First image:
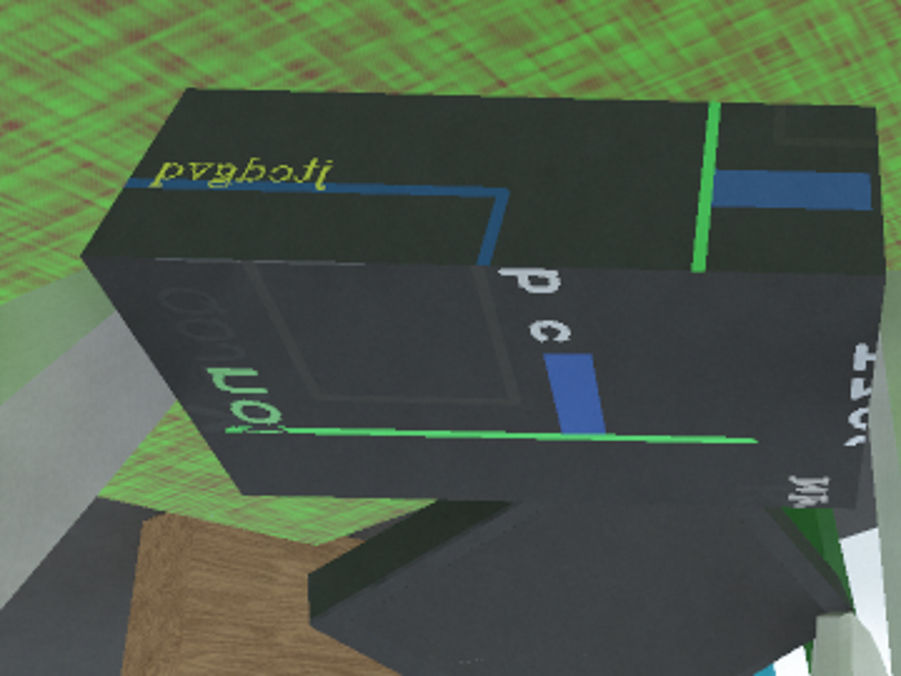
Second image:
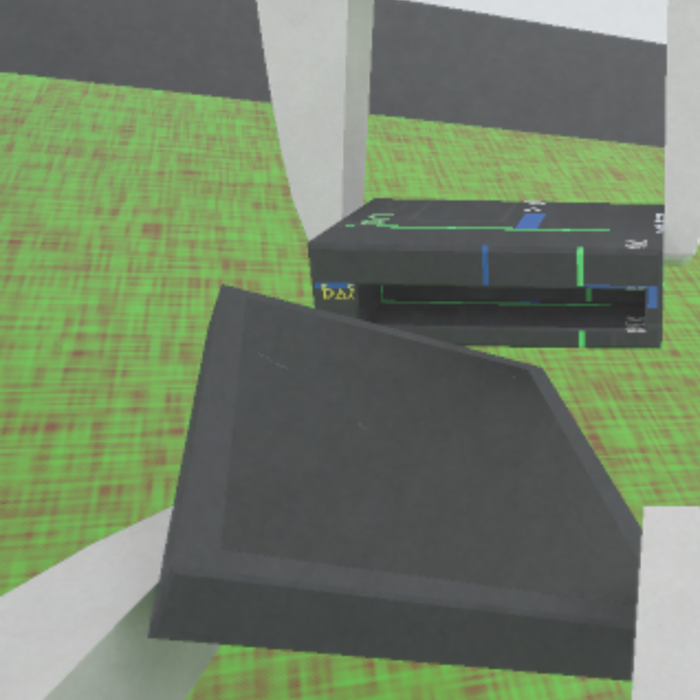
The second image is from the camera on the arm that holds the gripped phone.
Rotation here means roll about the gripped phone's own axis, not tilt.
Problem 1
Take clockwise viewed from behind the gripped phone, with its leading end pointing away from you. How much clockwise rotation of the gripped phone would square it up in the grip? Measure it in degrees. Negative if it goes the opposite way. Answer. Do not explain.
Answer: -23.2
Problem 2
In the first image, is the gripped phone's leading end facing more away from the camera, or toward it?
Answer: Toward
